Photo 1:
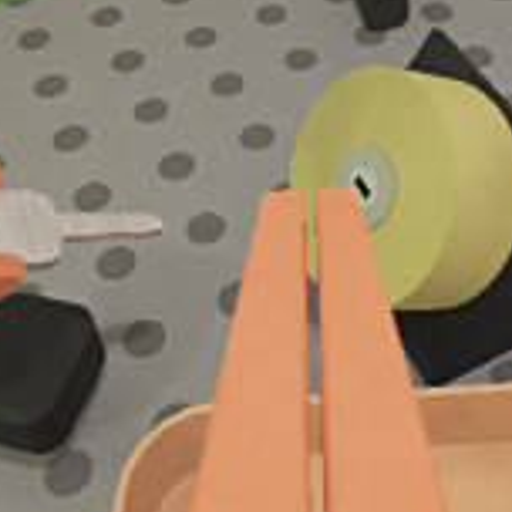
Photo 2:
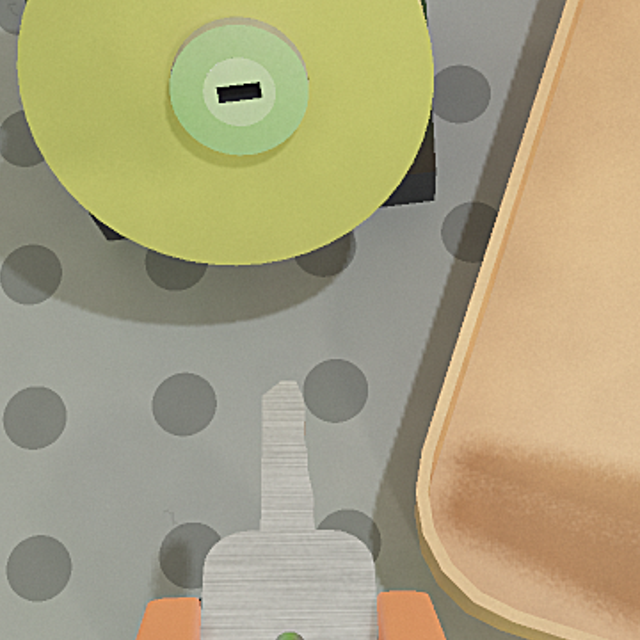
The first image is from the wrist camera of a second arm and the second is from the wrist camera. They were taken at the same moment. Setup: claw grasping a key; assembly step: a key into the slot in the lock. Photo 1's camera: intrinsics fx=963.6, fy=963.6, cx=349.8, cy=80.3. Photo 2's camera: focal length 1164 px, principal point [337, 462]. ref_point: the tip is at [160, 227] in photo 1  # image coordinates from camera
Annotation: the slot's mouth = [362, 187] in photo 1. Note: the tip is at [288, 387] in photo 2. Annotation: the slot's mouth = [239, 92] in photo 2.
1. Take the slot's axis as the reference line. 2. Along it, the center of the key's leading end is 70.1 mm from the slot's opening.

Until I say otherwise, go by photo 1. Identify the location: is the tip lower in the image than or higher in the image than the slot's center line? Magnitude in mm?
lower, 16 mm
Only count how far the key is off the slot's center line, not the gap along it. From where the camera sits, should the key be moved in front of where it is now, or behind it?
in front
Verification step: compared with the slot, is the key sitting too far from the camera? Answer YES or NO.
YES
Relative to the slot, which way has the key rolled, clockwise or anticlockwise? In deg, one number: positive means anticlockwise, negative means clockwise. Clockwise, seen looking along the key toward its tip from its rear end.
-7.2
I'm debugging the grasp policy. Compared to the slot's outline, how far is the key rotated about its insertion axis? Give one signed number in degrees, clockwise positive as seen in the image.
7.2°
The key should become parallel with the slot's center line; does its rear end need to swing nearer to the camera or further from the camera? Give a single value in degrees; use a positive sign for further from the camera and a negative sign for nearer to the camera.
-4.8
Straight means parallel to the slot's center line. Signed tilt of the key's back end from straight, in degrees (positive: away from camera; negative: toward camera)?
+4.8°
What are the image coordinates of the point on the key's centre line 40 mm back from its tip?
[15, 229]
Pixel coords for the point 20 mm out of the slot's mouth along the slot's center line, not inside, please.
[315, 183]
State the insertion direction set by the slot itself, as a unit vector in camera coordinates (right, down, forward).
[0.74, 0.13, 0.65]
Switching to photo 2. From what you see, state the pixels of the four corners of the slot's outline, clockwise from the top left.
[216, 87], [259, 81], [262, 97], [219, 103]
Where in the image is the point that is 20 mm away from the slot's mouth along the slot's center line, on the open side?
[238, 144]
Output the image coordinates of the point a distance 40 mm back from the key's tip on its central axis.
[289, 600]
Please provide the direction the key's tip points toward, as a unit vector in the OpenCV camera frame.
[-0.03, -0.76, 0.65]
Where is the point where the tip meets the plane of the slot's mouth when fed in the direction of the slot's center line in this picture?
[281, 161]
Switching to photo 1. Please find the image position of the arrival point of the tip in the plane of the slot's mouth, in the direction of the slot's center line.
[347, 234]
